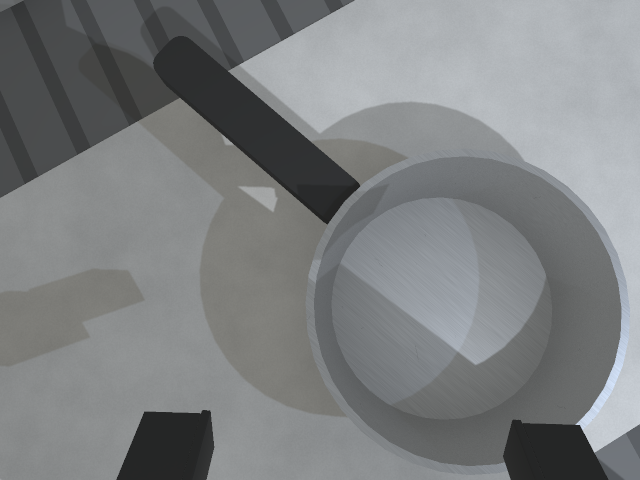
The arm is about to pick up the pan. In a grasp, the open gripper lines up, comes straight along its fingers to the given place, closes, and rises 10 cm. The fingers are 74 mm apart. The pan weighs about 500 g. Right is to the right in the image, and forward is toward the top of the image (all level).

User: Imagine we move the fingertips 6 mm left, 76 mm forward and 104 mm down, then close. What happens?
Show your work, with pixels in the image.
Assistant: Open fingertips: [250, 207] and [410, 211]
Their height above the table: 38 mm
Way in: clear.
The fingers overlap it by 23 mm from their tips.
Width at the pads: 32 mm
Once gripped, the pads press on it about 20° from head-on.
Weight: about 500 g
Center of mass: [436, 295]
That's more twist than the pads can resist.
Answer: It swings in the fingers, since they grip too far from its center of mass.

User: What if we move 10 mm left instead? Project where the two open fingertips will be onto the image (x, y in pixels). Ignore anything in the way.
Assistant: [173, 428] and [467, 437]

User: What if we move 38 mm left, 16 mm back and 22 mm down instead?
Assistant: [95, 467] and [349, 475]

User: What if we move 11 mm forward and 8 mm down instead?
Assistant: [219, 380] and [495, 388]
